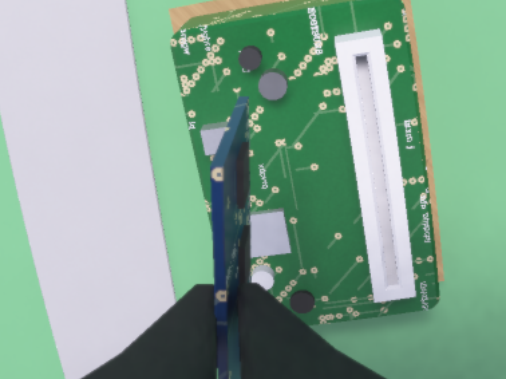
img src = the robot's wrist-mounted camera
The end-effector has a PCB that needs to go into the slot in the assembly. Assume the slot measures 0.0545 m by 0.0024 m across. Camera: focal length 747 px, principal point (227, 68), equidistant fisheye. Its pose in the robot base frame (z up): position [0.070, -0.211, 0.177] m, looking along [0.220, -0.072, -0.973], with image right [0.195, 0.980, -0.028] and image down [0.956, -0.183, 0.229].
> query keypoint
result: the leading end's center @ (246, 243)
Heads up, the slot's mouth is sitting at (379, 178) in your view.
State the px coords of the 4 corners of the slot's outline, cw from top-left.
(355, 57), (367, 55), (398, 285), (388, 287)
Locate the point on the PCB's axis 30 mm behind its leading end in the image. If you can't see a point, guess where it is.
(222, 342)
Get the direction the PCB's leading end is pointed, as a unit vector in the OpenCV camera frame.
[0.13, -0.25, 0.96]
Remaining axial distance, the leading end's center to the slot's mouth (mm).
33.5 mm
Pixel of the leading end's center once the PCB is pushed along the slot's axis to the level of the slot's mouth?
(263, 171)
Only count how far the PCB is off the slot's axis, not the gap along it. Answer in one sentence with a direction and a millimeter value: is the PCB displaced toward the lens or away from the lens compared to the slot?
It is displaced 0.9 mm toward the lens.
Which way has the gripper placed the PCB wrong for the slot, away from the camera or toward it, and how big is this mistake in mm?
Toward the camera, 0.9 mm.
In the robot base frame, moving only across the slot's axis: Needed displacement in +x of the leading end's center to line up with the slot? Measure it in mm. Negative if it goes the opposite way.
5.6
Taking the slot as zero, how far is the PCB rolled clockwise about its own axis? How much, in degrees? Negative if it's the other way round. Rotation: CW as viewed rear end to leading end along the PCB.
10
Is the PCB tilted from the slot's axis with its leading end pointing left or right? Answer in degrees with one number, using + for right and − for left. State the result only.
0
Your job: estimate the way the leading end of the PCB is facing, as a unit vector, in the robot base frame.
[0.00, 0.11, -0.99]
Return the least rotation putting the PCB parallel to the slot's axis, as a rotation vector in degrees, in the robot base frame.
[0, 0, 0]
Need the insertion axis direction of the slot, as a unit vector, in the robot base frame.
[0.00, 0.11, -0.99]
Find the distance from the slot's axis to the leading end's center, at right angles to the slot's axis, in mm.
25.1 mm
